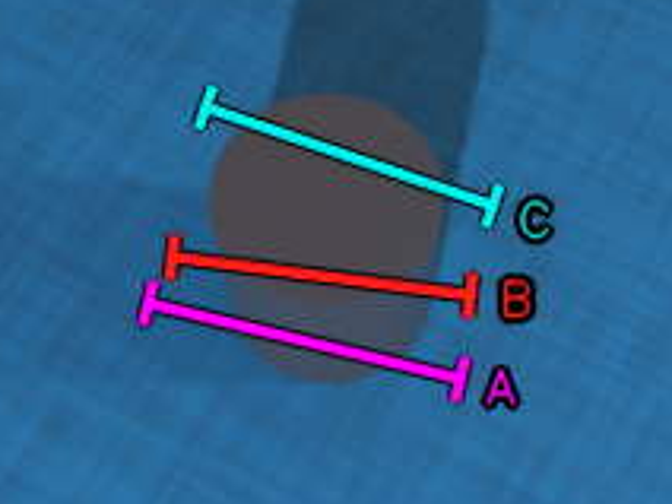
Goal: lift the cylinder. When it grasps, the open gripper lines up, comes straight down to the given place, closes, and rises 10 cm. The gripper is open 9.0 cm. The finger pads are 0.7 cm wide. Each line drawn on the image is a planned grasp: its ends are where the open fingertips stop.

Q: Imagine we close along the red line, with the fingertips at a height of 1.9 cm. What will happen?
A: It's held firmly, and lifts cleanly.
